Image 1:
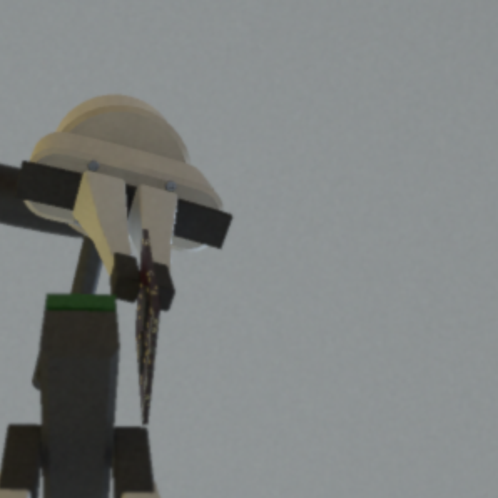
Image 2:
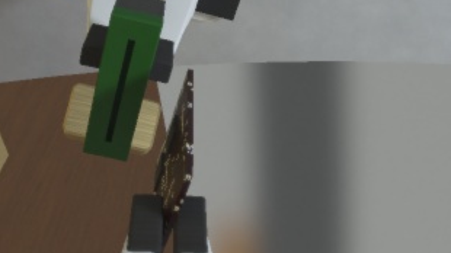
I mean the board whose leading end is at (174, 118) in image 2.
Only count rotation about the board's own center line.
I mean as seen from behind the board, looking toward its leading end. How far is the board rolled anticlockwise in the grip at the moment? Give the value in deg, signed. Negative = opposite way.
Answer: -13.2
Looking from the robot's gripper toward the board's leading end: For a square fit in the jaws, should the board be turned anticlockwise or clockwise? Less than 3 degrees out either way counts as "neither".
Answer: Anticlockwise
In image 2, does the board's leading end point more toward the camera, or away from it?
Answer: Away
